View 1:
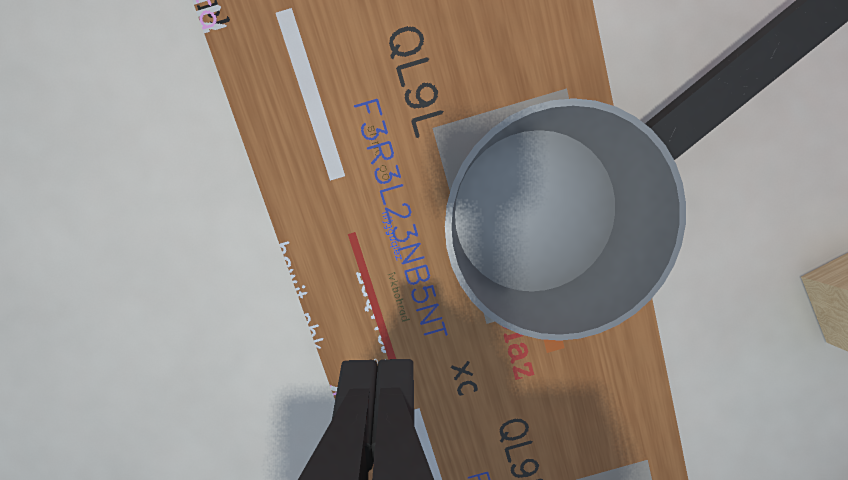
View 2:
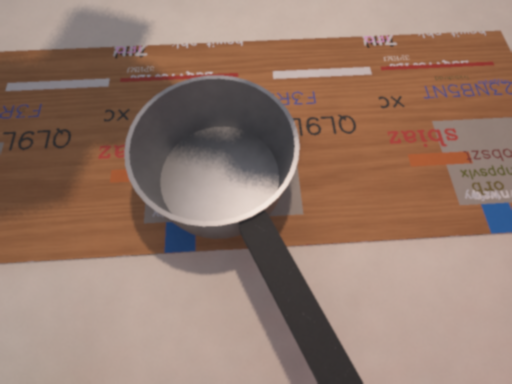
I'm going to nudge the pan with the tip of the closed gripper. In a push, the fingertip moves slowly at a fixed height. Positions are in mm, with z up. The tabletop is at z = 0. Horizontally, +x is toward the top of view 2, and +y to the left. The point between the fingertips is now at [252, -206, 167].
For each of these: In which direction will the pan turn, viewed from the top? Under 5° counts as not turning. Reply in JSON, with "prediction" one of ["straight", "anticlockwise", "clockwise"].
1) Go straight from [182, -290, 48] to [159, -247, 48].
{"prediction": "straight"}
